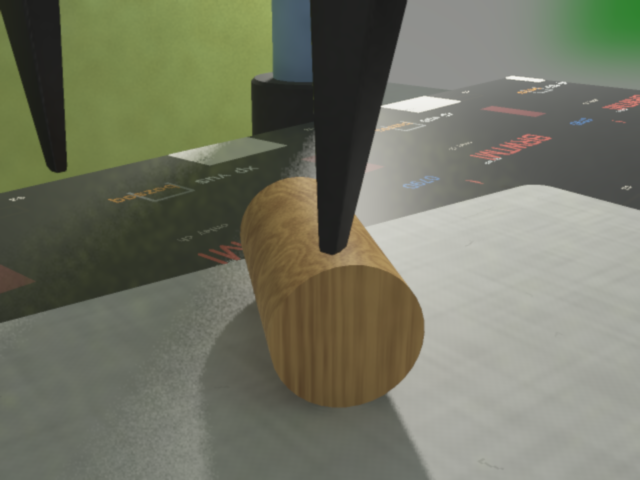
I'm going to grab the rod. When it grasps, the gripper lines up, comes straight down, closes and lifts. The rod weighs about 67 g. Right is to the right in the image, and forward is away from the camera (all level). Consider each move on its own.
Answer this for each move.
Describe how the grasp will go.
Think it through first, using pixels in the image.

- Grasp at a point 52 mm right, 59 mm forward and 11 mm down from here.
Open fingertips: [244, 161] and [488, 216]
Their height above the table: 38 mm
Way in: clear.
Between the pads: nothing. They close 2 mm short of it.
Answer: The fingers miss it, and close on air.

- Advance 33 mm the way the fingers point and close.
Open fingertips: [73, 268] and [322, 373]
Their height above the table: 16 mm
Way in: clear.
The fingers overlap it by 19 mm from their tips.
They only catch its edge, so the first finger pushes it aside.
Answer: A finger catches its edge, and pushes it aside.

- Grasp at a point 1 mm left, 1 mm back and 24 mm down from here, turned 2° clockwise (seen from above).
Open fingertips: [69, 244] and [313, 347]
Their height above the table: 25 mm
Way in: clear.
The fingers overlap it by 6 mm from their tips.
They only catch its edge, so the first finger pushes it aside.
Answer: A finger catches its edge, and pushes it aside.
